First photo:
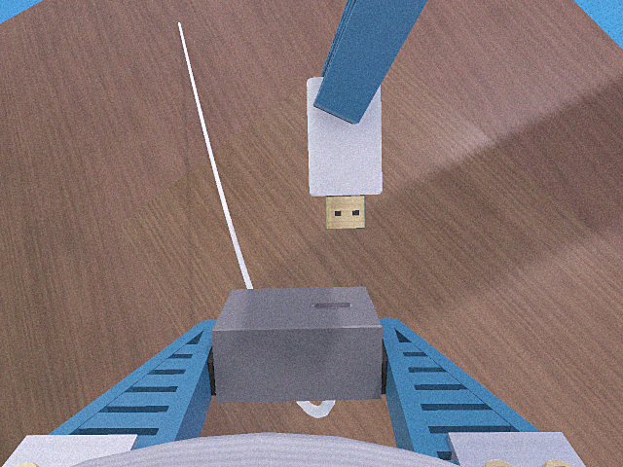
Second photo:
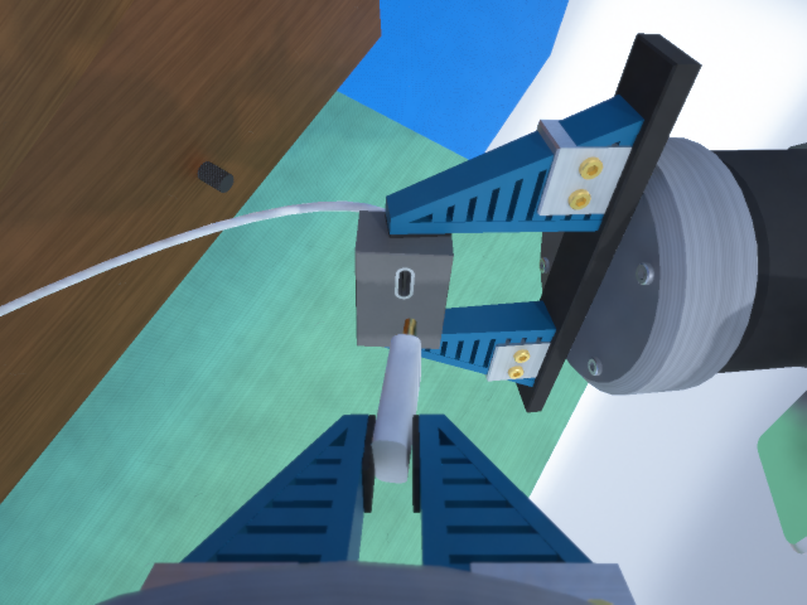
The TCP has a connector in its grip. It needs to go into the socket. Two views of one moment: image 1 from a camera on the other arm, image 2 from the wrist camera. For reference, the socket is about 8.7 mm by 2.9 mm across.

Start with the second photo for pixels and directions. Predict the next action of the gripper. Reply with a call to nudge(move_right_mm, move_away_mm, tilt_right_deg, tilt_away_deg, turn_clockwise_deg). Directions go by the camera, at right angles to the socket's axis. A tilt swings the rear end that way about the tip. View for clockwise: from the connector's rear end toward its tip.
nudge(-1.4, 2.9, 7, 0, 4)
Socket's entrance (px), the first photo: (332, 305)
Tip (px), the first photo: (346, 228)
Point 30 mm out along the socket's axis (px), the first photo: (331, 167)
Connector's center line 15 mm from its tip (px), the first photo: (344, 156)
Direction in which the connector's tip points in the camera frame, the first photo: [0.03, 1.00, 0.08]
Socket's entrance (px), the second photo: (404, 283)
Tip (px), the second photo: (410, 330)
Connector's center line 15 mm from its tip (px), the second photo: (401, 389)
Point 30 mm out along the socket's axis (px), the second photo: (403, 388)
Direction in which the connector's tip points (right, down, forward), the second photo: [0.13, -0.70, 0.70]
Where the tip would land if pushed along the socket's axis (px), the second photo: (410, 274)
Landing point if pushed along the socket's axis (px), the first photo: (346, 307)
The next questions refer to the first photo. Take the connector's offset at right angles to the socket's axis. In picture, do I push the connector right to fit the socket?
No
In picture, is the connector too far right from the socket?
Yes
